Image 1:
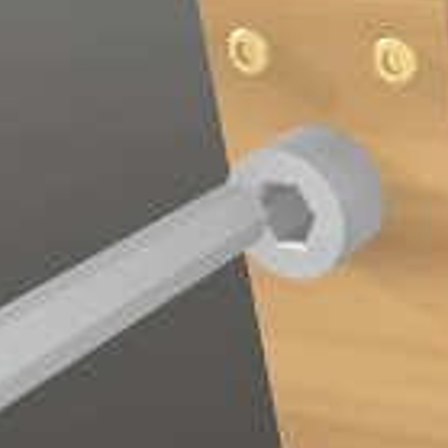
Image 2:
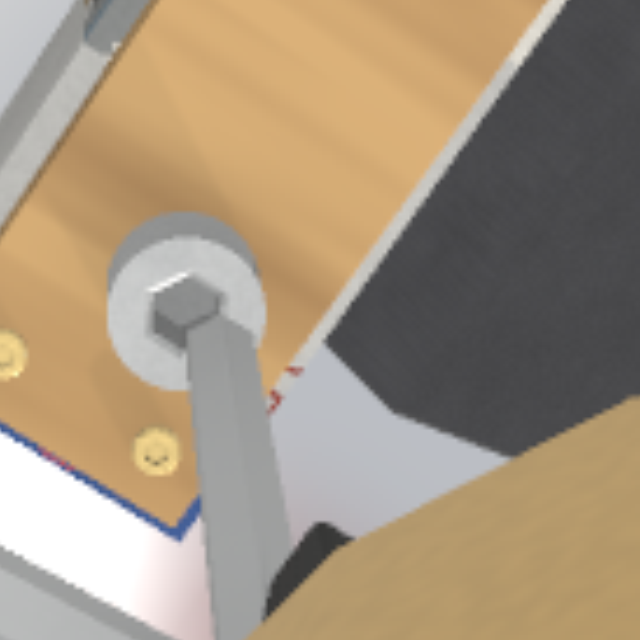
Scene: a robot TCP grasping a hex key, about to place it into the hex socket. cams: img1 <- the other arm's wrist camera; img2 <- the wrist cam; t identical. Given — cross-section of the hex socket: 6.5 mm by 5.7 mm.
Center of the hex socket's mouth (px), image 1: (283, 215)
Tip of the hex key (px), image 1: (243, 211)
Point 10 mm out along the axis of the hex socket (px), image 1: (226, 252)
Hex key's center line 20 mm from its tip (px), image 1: (113, 290)
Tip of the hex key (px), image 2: (219, 348)
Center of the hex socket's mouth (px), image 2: (186, 315)
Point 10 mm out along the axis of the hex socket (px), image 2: (190, 351)
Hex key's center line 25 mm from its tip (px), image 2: (234, 451)
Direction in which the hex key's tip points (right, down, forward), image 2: [-0.02, -0.35, 0.94]
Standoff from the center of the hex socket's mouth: 1 mm
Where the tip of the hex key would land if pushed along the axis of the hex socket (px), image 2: (218, 343)
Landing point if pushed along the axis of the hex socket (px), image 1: (251, 207)
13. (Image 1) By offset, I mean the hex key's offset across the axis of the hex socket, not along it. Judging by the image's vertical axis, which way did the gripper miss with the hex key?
Up
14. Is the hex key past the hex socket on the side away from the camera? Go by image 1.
Yes
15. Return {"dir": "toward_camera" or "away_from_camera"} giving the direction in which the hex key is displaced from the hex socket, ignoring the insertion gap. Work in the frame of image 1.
{"dir": "away_from_camera"}
